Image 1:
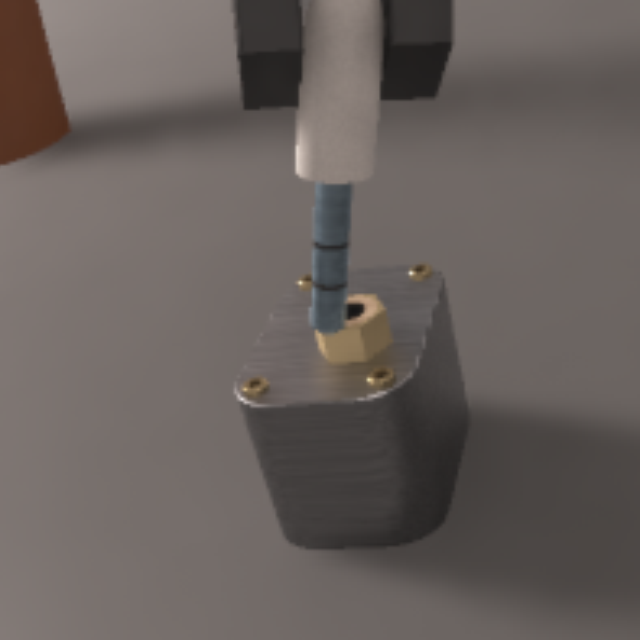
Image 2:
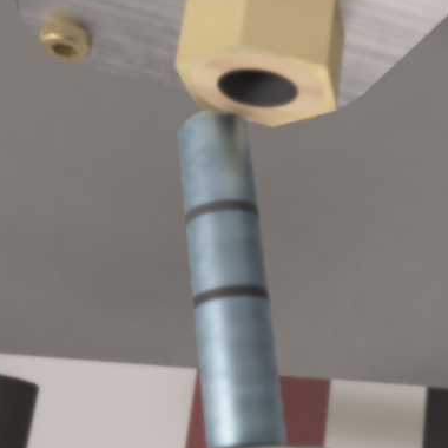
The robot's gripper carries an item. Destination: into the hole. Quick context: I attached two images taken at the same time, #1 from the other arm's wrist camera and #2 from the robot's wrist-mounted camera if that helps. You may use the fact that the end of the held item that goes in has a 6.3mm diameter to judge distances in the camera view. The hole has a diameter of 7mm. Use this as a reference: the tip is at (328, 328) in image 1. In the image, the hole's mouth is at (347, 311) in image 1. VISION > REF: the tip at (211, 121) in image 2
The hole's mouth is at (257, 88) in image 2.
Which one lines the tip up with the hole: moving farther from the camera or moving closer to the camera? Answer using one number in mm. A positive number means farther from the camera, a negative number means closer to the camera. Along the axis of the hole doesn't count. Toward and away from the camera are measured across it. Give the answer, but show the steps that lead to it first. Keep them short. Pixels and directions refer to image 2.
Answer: Image 2: tip at (211, 121), hole at (257, 88)
Image 1: tip at (328, 328), hole at (347, 311)
Let g be the gap along the axis, d the offset away from image 2's camera, and s the offset to the right in image 2
s ≈ -3.5 mm
In image 2 it looks 3.5 mm out along the axis: 0.89 g + 0.46 d + 0.01 s = 3.5
In image 1 it looks -2.1 mm out along the axis: 0.89 g - 0.46 d - 0.05 s = -2.1
Solving: g = 0.7 mm, d = 6.3 mm
Final answer: -6.3
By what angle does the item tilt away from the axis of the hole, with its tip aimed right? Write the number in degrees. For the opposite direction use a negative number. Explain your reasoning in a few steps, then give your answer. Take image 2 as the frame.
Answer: Tip at (211, 121)
20 mm back along its center line: (235, 336)
If it were straight, that would be at (176, 336)
The difference has a component of 57.5 px right
At about 12.0 px/mm, that's 57.5 / 12.0 = 4.8 mm
Its rear end leans asin(4.8 / 20) = 14° that way, so its tip points left
Final answer: -14
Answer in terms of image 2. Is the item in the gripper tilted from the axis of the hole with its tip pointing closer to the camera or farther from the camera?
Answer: farther
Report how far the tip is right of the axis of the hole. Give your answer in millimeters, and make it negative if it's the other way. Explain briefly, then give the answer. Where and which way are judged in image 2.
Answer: Tip at (211, 121), hole at (257, 88)
Gap along the axis ≈ 0.7 mm
Pushed straight in, it lands at (212, 114)
Its miss has a component of 40.1 px left
Scale that way ≈ 11.43 px/mm
Offset = 40.1 / 11.43 = 3.5 mm
Final answer: -3.5
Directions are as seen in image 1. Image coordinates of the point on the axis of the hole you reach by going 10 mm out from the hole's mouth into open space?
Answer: (336, 264)
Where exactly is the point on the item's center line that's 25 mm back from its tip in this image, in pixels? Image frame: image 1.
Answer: (333, 198)
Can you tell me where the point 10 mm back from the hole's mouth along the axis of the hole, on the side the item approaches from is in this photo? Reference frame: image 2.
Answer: (241, 198)
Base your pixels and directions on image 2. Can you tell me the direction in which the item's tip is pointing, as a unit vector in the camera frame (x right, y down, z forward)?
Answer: [-0.10, -0.94, 0.34]
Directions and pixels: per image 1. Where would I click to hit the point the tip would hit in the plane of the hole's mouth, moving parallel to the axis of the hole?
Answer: (328, 331)
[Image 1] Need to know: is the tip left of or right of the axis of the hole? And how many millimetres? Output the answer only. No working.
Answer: 4.2 mm left
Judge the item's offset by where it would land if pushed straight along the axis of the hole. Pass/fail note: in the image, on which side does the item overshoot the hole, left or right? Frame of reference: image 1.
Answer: Left
